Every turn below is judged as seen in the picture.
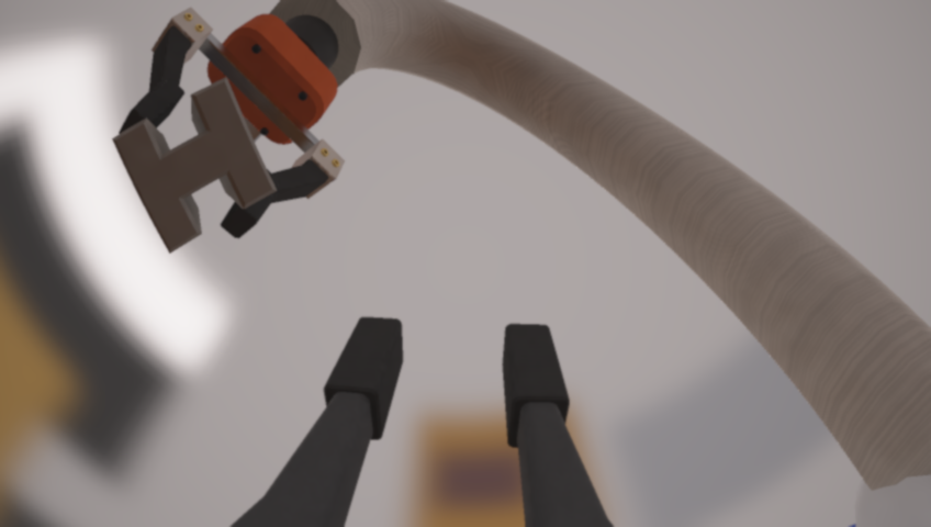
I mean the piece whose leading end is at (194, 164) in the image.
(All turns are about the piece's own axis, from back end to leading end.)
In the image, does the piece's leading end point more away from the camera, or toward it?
toward
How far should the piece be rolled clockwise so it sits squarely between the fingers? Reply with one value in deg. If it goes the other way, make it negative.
-22
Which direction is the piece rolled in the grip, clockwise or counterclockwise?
clockwise
